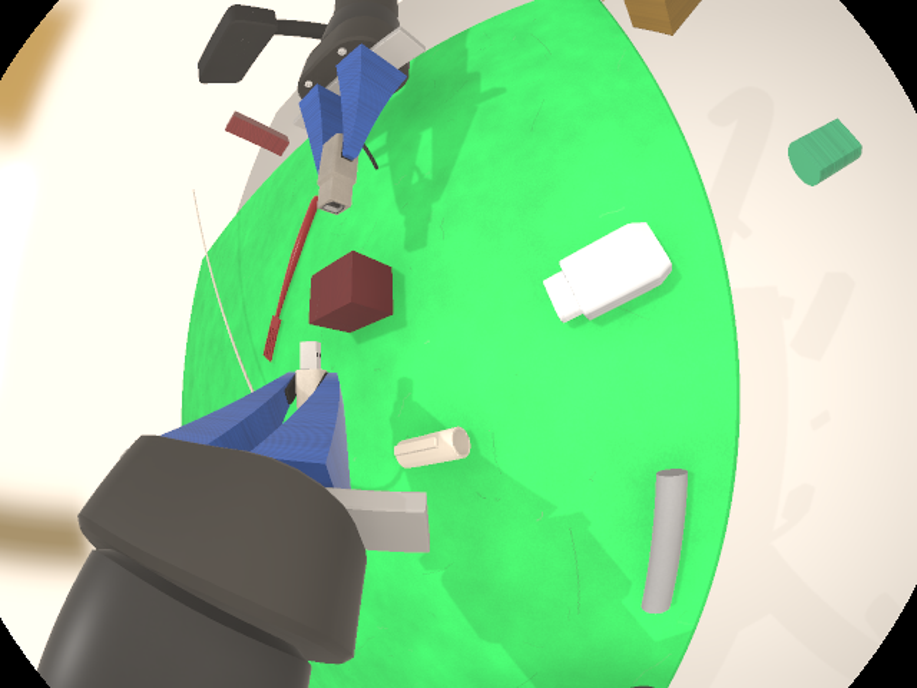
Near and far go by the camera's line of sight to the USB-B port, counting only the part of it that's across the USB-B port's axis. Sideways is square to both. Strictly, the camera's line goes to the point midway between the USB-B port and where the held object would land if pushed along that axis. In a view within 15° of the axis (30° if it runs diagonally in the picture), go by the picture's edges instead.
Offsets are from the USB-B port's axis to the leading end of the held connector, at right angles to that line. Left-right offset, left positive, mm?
7.8 mm
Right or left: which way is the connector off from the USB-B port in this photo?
It's off to the left.
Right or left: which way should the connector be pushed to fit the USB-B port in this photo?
It should be pushed to the right.
